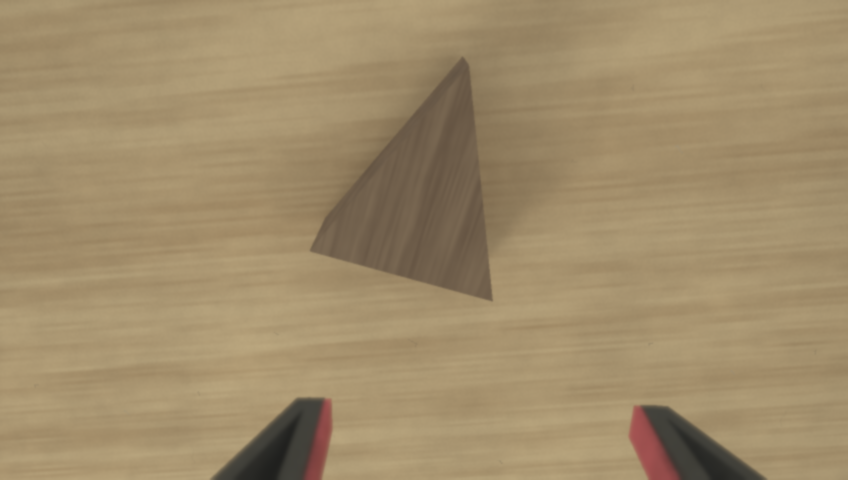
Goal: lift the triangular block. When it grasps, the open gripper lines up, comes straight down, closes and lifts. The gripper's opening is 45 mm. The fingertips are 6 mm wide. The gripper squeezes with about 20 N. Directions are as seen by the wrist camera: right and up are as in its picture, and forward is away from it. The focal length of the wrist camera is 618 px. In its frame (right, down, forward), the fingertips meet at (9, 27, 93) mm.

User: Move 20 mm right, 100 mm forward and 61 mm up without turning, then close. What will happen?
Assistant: A finger hits the triangular block on the way in.
